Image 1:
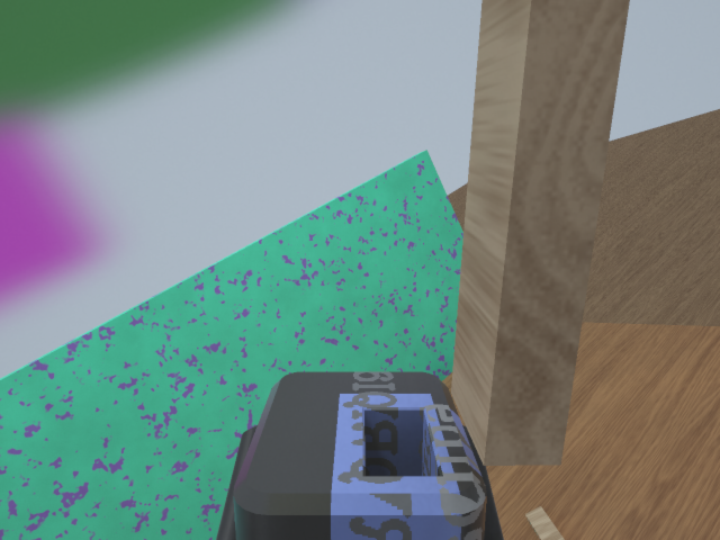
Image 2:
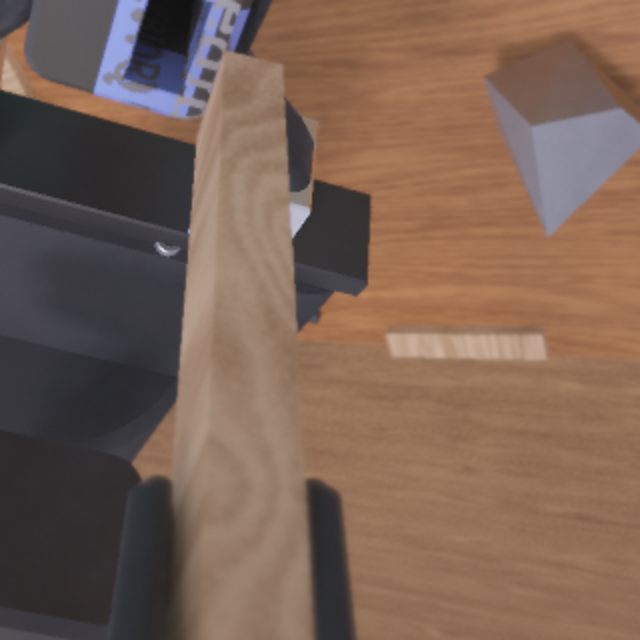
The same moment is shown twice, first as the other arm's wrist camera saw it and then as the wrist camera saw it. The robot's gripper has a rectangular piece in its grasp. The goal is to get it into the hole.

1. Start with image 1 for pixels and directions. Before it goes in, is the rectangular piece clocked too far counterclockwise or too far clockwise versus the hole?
counterclockwise
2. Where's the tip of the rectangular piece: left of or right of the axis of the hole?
right
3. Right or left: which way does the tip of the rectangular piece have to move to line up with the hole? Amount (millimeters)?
11.4 mm left
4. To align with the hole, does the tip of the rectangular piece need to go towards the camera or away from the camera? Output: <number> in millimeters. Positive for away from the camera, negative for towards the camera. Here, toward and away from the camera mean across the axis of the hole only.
1.3
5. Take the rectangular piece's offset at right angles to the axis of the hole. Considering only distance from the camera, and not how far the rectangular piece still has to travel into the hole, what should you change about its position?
Move it farther from the camera
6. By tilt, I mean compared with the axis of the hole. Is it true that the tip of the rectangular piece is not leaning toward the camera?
Yes
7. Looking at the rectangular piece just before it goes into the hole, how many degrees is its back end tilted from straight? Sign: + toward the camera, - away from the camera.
+2°
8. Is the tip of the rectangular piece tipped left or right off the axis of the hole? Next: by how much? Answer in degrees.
2° left
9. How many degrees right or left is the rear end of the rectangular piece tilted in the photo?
2° right.
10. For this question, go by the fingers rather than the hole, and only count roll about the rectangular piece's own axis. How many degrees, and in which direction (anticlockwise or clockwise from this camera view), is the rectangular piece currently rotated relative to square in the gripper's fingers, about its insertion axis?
15°, clockwise
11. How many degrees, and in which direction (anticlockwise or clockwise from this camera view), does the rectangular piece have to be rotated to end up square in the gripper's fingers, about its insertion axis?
15°, anticlockwise
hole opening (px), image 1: (398, 437)
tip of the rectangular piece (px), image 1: (499, 424)
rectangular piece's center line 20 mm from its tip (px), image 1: (518, 248)
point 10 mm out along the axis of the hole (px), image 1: (399, 359)
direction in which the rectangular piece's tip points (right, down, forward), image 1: [-0.02, 0.96, 0.26]
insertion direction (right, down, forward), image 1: [0.00, 0.98, 0.22]
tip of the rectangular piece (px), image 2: (238, 102)
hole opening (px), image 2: (167, 42)
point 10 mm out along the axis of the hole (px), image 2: (160, 81)
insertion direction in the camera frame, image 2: [0.02, -0.59, 0.81]
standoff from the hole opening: 3.7 mm
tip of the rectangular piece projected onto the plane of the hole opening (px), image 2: (238, 88)
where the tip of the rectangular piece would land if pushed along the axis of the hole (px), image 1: (497, 454)
